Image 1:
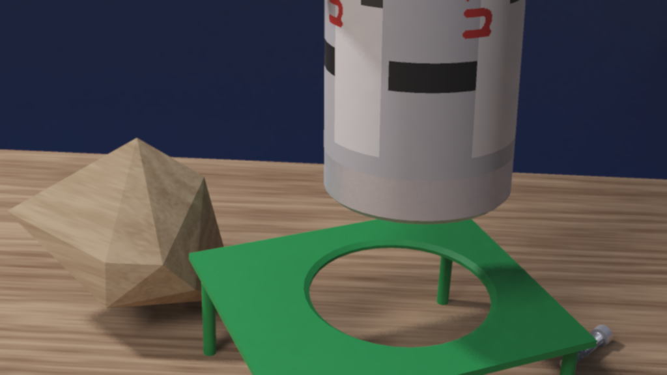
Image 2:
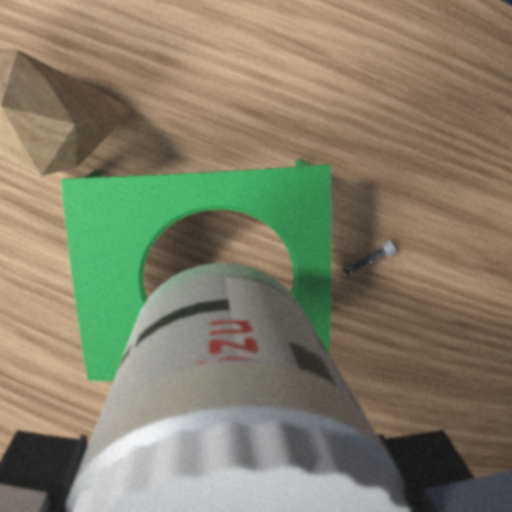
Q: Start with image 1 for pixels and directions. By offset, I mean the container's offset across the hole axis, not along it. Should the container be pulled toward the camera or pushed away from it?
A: pushed
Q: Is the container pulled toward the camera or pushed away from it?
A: pulled
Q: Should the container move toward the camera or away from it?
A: away
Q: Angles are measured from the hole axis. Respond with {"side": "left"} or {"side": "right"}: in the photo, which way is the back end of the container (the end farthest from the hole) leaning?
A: {"side": "left"}
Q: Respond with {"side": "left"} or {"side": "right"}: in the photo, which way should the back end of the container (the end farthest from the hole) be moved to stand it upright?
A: {"side": "right"}
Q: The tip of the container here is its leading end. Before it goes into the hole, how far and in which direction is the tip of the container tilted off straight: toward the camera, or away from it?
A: 6° toward the camera
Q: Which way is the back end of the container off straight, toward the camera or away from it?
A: Away from the camera, by 6°.
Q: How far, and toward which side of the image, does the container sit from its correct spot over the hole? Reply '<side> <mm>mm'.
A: right 3.0mm
